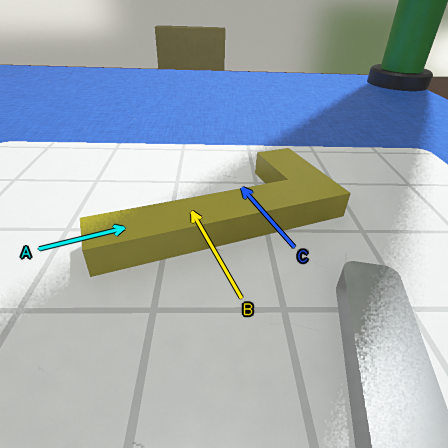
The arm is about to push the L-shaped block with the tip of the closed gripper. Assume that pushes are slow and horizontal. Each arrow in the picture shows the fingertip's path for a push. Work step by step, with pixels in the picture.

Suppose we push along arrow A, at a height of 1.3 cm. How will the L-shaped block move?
Center of mass: [241, 205]
Path: [39, 248] to [123, 228]
The line of the push goes through the center of mass.
That leaves almost no lever to turn it.
Answer: It slides along with almost no turn.
